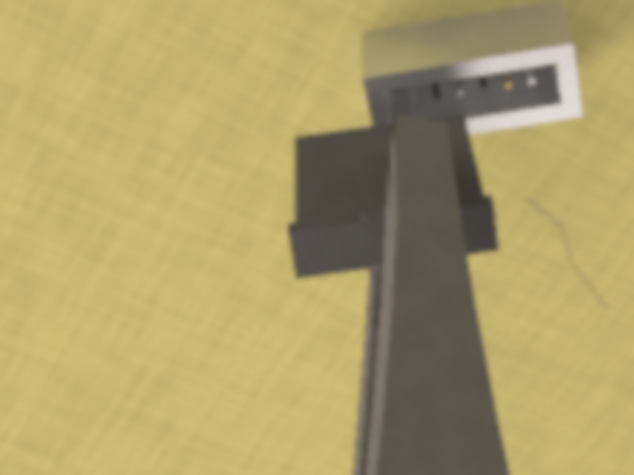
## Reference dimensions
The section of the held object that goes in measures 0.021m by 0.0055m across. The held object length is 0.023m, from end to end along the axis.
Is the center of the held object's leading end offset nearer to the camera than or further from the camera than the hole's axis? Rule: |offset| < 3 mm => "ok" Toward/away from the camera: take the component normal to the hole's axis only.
Further

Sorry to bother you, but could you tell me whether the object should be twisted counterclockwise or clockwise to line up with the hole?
Counterclockwise

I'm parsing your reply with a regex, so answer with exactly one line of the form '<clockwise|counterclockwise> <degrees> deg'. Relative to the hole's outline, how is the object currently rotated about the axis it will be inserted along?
clockwise 3.2 deg

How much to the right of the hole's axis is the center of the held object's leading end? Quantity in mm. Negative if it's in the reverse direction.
-11.7

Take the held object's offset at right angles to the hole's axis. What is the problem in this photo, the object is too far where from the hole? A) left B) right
A

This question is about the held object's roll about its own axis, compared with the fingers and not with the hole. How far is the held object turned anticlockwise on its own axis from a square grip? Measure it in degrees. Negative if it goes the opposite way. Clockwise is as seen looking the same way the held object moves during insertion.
+16.0

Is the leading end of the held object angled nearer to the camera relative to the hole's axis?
No

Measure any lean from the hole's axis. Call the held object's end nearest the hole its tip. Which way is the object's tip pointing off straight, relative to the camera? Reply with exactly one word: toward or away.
away

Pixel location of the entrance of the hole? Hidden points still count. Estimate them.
(473, 97)

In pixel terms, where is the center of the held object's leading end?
(382, 143)

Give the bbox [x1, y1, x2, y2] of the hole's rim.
[383, 63, 562, 131]

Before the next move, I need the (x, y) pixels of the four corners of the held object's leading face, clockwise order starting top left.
(295, 135), (463, 112), (468, 151), (301, 174)

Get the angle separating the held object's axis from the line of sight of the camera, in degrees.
27.5

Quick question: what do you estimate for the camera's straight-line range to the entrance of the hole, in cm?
17.3 cm

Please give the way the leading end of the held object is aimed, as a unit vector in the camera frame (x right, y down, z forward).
[-0.07, -0.40, 0.92]

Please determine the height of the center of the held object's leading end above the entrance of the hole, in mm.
1.5

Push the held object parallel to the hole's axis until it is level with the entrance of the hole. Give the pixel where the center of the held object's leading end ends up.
(382, 136)

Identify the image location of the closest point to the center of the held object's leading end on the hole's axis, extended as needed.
(474, 104)

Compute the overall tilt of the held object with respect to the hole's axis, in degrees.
6.2
